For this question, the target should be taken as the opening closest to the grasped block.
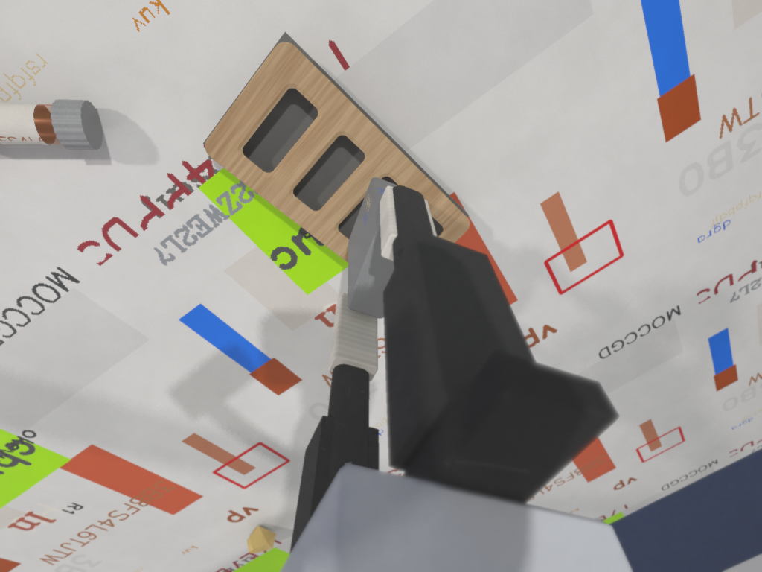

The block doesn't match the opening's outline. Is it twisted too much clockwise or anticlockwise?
anticlockwise
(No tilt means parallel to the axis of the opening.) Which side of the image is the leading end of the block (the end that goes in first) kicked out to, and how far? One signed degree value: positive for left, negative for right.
-2°
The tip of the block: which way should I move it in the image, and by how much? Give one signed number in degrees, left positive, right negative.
2°
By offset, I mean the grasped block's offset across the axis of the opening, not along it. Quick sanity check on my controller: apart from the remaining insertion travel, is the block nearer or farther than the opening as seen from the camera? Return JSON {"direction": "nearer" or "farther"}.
{"direction": "nearer"}
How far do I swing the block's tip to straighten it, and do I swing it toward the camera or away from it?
7°, toward the camera
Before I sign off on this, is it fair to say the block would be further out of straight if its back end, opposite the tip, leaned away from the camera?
No
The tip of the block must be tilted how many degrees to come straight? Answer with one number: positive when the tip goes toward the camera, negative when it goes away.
+7°
